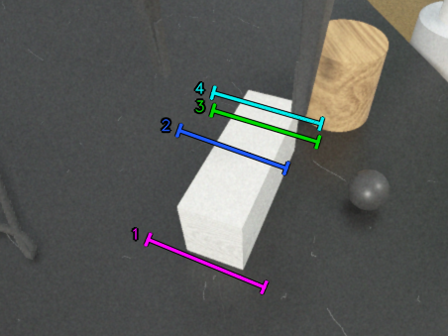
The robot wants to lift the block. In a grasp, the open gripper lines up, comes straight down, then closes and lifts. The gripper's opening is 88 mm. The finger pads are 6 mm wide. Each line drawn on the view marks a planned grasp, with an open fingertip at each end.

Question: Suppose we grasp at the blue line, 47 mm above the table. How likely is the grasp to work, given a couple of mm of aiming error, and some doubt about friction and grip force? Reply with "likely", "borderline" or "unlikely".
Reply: likely
